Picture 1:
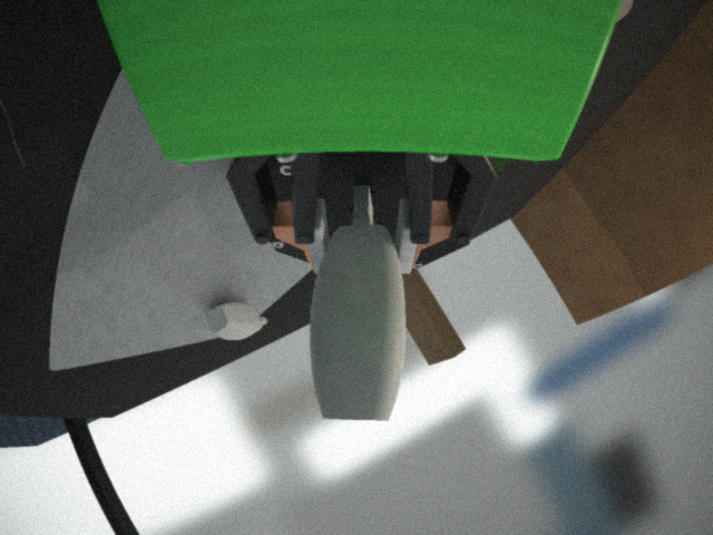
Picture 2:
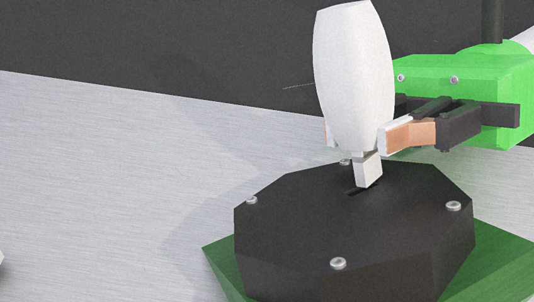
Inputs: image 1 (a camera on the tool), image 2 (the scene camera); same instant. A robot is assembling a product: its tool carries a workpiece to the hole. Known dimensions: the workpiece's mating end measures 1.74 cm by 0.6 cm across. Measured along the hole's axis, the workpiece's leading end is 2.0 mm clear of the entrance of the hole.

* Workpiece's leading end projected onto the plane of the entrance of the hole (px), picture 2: (370, 183)

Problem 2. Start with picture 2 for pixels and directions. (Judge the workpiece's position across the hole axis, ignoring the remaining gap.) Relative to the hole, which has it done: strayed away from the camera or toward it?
away

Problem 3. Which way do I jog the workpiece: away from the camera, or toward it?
toward
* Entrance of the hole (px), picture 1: (361, 202)
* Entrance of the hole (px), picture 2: (361, 188)
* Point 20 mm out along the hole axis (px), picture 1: (360, 239)
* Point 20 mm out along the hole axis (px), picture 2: (356, 153)
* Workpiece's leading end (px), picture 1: (364, 197)
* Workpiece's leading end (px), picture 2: (369, 180)

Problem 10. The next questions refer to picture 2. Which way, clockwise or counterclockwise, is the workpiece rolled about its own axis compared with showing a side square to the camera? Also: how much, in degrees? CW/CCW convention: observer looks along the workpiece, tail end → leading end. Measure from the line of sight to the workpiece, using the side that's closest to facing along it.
33° clockwise
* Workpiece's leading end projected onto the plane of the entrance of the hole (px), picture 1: (364, 193)
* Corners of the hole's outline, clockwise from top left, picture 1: (360, 189), (374, 191), (363, 213), (350, 211)
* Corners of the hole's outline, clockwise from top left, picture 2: (344, 192), (371, 180), (378, 184), (351, 196)

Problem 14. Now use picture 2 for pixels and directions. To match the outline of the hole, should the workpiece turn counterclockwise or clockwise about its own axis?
Clockwise

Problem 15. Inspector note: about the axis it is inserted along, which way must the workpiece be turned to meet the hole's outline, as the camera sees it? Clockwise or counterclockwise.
clockwise

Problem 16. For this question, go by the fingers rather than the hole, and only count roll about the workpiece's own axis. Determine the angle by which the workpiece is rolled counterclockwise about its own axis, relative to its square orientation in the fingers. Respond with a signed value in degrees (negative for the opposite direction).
7
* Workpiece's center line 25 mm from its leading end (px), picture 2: (363, 136)
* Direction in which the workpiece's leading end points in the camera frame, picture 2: [0.20, 0.92, 0.33]
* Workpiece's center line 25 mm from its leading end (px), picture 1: (362, 246)
